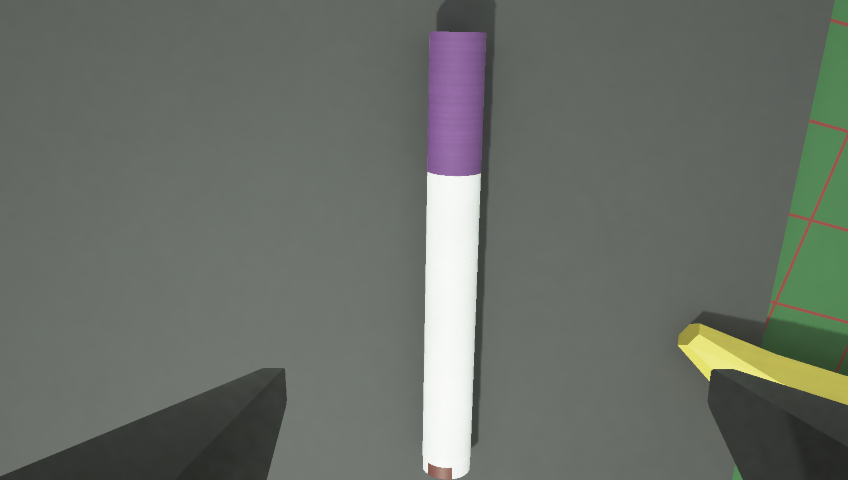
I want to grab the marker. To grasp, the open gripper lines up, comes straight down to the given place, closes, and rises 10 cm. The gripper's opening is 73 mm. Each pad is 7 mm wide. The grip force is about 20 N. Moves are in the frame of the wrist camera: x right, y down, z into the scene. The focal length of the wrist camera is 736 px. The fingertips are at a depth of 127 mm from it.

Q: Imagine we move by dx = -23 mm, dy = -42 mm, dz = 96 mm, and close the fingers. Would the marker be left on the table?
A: No.

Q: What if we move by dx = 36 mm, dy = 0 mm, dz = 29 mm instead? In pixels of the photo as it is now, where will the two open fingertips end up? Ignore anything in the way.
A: (479, 357) and (824, 358)

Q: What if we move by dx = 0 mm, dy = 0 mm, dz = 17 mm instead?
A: (302, 367) and (675, 368)
